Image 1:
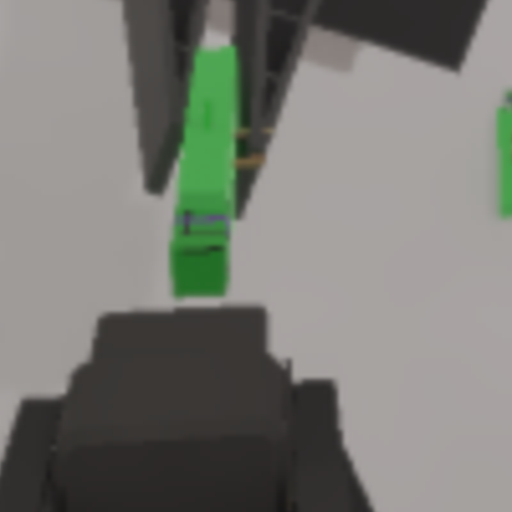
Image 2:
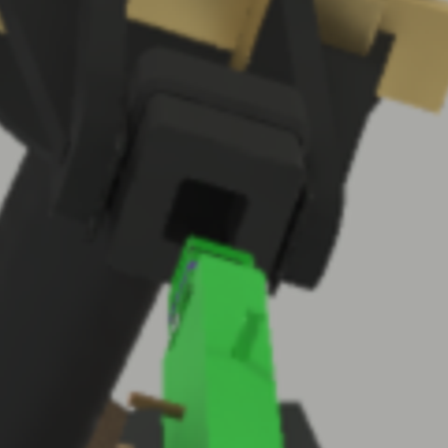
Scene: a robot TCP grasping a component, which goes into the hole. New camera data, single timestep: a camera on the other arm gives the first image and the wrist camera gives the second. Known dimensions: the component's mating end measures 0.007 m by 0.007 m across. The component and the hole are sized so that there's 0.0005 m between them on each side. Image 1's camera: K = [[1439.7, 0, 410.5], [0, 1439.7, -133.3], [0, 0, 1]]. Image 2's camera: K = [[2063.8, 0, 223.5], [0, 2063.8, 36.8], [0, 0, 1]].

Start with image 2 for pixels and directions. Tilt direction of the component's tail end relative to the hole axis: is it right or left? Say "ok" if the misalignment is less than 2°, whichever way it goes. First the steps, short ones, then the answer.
Tip at [210, 275]
30 mm back along its center line: [217, 417]
If it were straight, that would be at [221, 416]
The difference has a component of 4.1 px left
At about 11.32 px/mm, that's 4.1 / 11.32 = 0.4 mm
Its tail end leans asin(0.4 / 30) = 1° that way, so its tip points right
=> ok
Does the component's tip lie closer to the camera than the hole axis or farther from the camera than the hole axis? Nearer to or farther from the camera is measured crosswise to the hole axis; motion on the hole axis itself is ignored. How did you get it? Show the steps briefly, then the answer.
Image 2: tip at [210, 275], hole at [205, 218]
Image 1: tip at [198, 272], hole at [185, 381]
Let g be the gap along the axis, d the offset away from image 2's camera, and s the offset to the right in image 2
s ≈ 0.1 mm
In image 2 it looks 5.8 mm out along the axis: 0.39 g + 0.92 d = 5.8
In image 1 it looks 12.5 mm out along the axis: 0.54 g - 0.81 d + 0.23 s = 12.5
Solving: g = 19.9 mm, d = -2.1 mm
=> closer
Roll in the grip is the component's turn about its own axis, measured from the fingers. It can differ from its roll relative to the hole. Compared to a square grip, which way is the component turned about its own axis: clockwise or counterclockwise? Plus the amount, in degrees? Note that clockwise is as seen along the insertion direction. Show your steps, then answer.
Across its tip, its midline runs from [178, 265] to [243, 284]
Square in the fingers, that would run from [176, 276] to [245, 273]
So it's rolled about 21° clockwise
=> 21° clockwise
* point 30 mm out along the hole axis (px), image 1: [196, 248]
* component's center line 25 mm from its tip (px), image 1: [207, 183]
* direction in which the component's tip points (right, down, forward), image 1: [0.09, 0.22, -0.97]
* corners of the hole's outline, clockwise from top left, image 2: [182, 176], [250, 197], [227, 259], [159, 239]
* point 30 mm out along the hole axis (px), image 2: [214, 338]
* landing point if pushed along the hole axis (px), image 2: [204, 200]
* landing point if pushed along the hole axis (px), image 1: [191, 364]
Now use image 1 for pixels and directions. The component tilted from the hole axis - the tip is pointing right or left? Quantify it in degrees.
1° left
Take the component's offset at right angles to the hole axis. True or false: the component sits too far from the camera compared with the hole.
False
